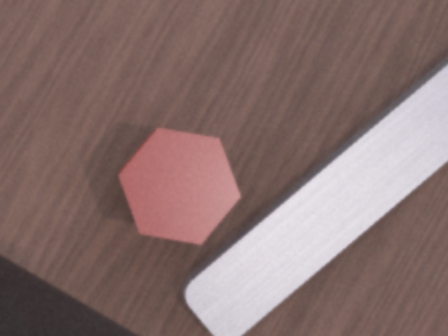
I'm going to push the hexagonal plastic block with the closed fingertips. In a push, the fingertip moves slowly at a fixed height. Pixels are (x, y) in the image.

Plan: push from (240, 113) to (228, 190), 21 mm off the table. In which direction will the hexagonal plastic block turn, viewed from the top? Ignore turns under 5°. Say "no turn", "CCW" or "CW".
CW
